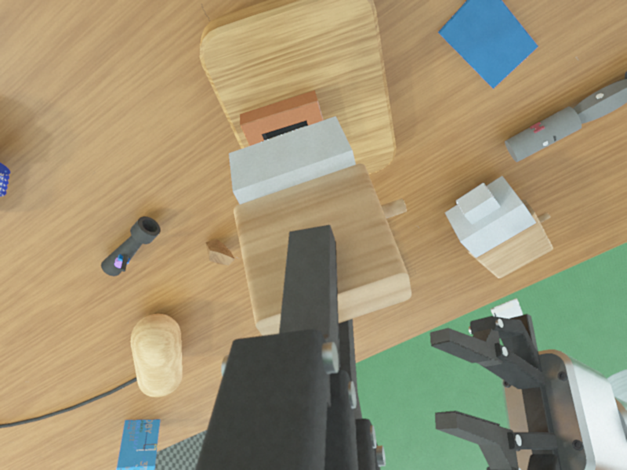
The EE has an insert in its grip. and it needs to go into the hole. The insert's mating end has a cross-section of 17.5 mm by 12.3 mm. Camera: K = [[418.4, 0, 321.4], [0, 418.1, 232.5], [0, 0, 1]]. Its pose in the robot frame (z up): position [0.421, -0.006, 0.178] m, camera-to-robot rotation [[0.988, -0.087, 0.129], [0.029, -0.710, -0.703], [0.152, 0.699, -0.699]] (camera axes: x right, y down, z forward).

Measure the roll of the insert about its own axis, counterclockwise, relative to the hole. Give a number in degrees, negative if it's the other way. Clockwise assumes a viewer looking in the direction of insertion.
0
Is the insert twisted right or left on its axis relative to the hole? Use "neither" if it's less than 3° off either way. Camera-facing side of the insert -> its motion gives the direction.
neither
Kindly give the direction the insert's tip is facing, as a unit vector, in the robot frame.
[-0.06, -0.02, -1.00]
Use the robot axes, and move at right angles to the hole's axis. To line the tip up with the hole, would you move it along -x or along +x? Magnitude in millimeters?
2.4 mm +x
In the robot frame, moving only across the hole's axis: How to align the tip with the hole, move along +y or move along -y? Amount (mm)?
12.7 mm -y
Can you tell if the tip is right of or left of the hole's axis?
Left
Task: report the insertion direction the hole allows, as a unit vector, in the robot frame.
[0.00, 0.00, -1.00]
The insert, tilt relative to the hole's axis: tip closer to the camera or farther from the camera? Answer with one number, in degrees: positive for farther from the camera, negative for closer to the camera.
+1
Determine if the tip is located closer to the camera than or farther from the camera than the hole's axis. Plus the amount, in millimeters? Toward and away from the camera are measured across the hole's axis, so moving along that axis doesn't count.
12.9 mm closer
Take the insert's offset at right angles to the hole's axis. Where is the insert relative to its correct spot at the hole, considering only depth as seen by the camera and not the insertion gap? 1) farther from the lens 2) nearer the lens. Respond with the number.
2
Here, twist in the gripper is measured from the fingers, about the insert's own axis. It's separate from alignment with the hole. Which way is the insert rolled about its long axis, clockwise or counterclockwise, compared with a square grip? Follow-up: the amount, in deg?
0°
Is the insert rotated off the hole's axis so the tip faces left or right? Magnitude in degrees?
4° left
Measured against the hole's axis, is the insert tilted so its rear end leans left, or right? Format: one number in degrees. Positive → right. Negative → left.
+4
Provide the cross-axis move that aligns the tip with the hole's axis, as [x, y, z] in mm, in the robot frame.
[2.4, -12.7, 0.0]
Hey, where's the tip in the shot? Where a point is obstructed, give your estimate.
x=288, y=147
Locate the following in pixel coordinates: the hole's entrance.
x=289, y=141
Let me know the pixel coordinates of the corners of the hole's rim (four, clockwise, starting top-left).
x=261, y=134, x=306, y=120, x=315, y=148, x=272, y=161
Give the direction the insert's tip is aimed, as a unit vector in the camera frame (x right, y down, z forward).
[-0.21, -0.68, 0.70]
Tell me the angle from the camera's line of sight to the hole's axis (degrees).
33
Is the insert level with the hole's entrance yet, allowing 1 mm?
No
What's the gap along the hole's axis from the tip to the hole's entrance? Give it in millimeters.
23.8 mm
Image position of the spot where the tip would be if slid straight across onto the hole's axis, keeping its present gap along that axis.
x=295, y=174
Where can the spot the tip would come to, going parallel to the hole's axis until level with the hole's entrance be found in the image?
x=282, y=114
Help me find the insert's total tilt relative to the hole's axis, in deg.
4
